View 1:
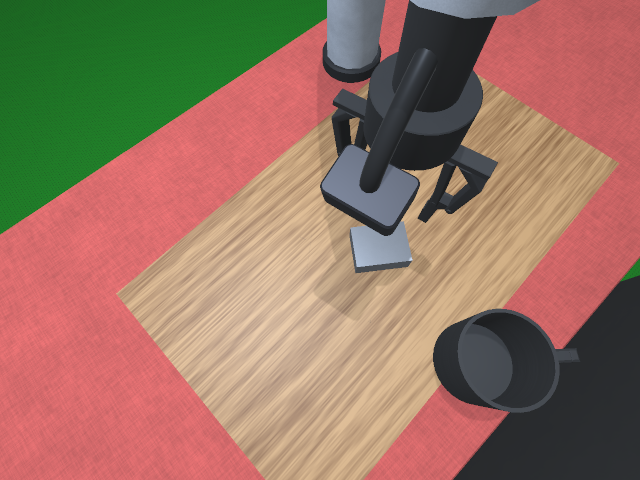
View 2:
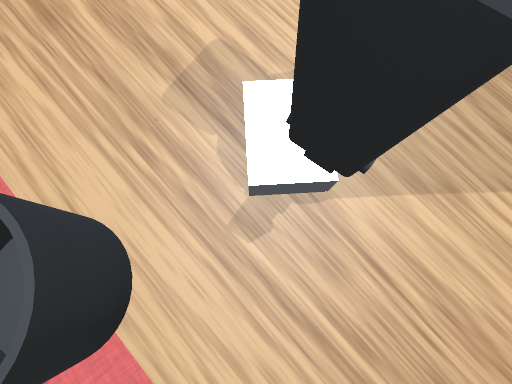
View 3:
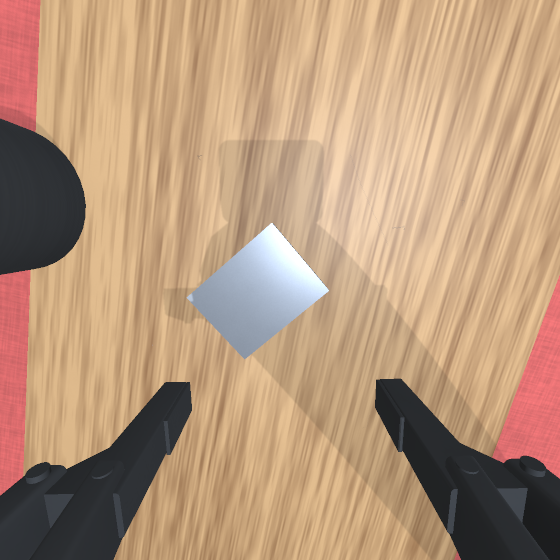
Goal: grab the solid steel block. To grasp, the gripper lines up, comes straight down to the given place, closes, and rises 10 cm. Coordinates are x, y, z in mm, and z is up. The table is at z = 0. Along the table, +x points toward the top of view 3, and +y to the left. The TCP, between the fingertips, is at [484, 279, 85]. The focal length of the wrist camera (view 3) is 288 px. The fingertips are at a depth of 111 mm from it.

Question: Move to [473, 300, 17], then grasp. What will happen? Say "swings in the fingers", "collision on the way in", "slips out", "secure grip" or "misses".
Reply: slips out

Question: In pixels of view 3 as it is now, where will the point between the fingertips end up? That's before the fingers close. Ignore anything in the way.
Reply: [248, 349]

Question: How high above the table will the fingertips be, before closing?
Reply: 17 mm
